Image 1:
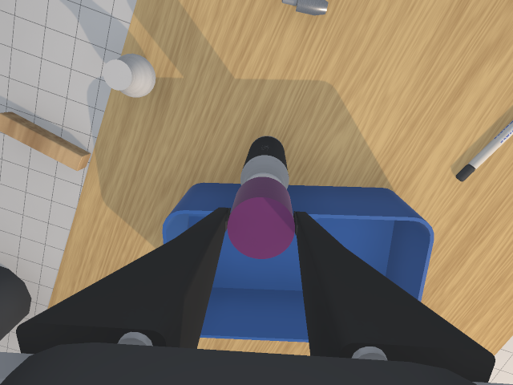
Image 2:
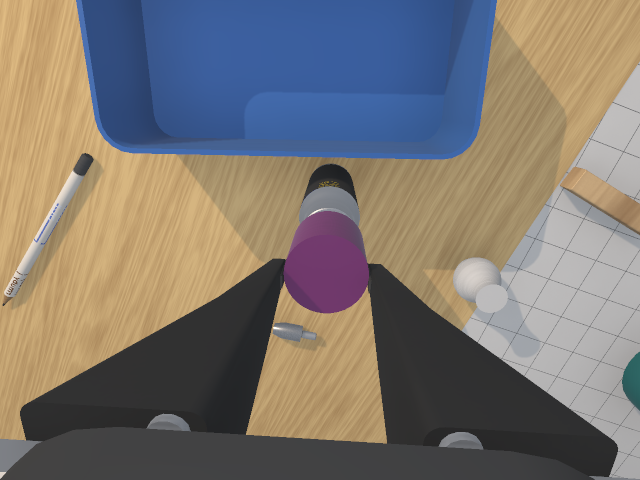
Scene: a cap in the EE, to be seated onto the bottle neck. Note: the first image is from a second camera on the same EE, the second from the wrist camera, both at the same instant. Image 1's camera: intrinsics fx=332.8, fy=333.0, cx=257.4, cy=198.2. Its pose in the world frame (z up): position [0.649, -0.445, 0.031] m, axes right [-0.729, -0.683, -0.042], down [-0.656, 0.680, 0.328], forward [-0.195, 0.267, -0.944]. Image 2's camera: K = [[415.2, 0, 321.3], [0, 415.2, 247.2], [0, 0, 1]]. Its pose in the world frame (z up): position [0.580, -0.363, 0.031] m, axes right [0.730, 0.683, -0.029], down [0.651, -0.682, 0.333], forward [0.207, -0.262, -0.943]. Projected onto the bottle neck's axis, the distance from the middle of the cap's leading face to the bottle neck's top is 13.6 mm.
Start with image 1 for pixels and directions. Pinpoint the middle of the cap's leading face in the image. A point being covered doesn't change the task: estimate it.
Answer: [262, 203]
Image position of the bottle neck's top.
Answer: [263, 194]
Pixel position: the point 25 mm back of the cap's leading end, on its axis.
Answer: [261, 224]
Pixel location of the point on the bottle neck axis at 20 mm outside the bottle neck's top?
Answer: [262, 207]
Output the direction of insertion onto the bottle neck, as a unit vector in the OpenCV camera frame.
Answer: [0.04, -0.33, 0.94]
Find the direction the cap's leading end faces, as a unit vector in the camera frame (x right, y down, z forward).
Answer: [0.04, -0.33, 0.94]
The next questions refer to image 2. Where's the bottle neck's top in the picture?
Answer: [328, 234]
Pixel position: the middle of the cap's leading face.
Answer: [328, 245]
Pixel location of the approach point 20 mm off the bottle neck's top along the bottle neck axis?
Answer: [327, 251]
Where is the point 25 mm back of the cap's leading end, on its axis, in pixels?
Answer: [326, 269]
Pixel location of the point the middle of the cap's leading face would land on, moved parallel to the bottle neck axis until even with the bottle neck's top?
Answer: [328, 234]
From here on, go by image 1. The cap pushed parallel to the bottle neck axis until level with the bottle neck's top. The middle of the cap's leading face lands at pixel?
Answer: [263, 194]
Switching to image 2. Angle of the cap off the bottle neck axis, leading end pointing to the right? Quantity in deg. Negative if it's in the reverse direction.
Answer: 0
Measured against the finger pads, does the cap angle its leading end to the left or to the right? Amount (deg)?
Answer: 0°
